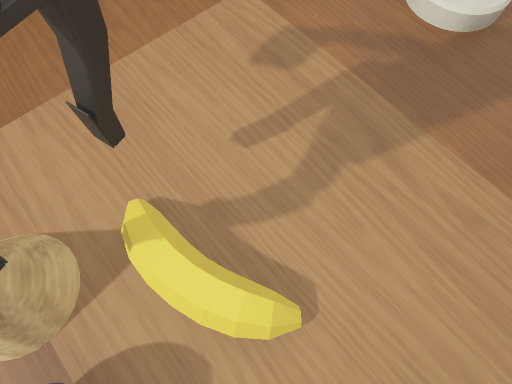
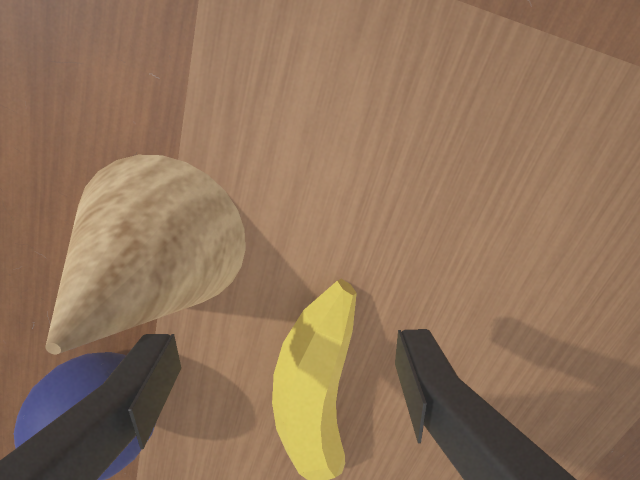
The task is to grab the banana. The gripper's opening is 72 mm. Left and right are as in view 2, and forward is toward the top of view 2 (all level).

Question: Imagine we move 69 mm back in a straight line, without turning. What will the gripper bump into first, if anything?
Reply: Nothing
